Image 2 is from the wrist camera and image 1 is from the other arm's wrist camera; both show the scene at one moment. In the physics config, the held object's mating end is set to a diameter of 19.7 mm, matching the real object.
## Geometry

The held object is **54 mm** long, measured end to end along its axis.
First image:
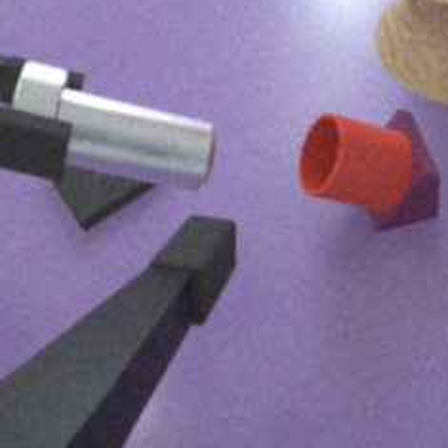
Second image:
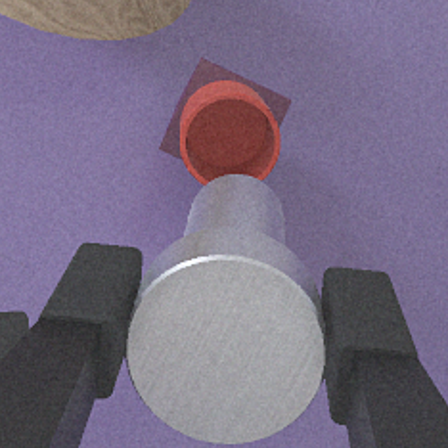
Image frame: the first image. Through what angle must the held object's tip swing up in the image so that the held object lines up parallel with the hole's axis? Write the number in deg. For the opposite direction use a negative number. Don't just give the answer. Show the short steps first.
Tip at (207, 157)
30 mm back along its center line: (102, 134)
If it were straight, that would be at (104, 131)
The difference has a component of 4.6 px down in the image
At about 3.77 px/mm, that's 4.6 / 3.77 = 1.2 mm
Its back end leans asin(1.2 / 30) = 2° that way, so its tip points up in the image
Answer: -2
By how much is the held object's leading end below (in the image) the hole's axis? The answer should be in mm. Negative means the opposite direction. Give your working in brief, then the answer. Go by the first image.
Tip at (207, 157), hole at (318, 153)
Gap along the axis ≈ 31.9 mm
Pushed straight in, it lands at (307, 181)
Its miss has a component of 29.4 px down in the image
Scale that way ≈ 3.37 px/mm
Offset = 29.4 / 3.37 = 8.7 mm
Answer: 8.7
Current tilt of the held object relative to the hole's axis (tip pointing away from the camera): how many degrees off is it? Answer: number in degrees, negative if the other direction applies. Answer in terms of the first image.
-6
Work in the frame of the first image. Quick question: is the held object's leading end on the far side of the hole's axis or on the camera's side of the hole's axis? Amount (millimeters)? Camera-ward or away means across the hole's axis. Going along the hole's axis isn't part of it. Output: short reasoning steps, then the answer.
The first image: tip at (207, 157), hole at (318, 153)
The second image: tip at (236, 216), hole at (230, 143)
Let g be the gap along the axis, d the offset away from the first image's camera, and s the offset downward in the first image
s ≈ 8.7 mm
In the first image it looks 29.5 mm out along the axis: 0.89 g + 0.46 d - 0.01 s = 29.5
In the second image it looks -2.9 mm across the axis (right is positive): -1.0 d = -2.9
Solving: g = 31.7 mm, d = 2.9 mm
Answer: 2.9 mm to the far side
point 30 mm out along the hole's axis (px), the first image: (224, 129)
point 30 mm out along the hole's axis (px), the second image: (238, 171)
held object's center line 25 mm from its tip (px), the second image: (232, 266)
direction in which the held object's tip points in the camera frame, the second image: [0.06, -0.15, 0.99]
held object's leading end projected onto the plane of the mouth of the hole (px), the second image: (228, 178)
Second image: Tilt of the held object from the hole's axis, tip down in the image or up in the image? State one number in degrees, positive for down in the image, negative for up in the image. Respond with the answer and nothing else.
-4
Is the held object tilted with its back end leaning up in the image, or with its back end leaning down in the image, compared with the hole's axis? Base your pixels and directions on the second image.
down
